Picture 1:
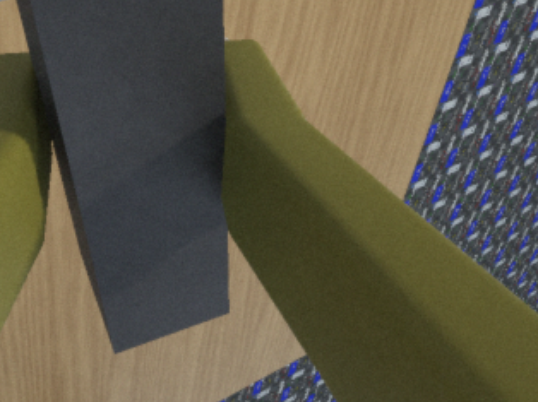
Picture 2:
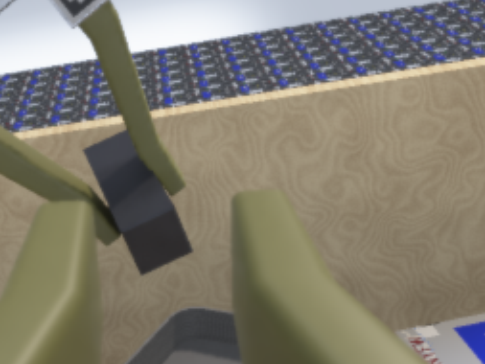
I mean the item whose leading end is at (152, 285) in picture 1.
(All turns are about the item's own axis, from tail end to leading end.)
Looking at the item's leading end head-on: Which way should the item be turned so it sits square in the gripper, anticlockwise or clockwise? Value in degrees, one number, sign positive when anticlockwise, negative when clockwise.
+16
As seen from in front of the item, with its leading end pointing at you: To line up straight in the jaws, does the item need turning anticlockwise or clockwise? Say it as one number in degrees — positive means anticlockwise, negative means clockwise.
+16
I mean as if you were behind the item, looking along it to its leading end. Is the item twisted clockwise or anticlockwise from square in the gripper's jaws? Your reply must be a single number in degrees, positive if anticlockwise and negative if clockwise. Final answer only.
+16
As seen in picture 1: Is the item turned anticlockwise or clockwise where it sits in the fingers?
Anticlockwise
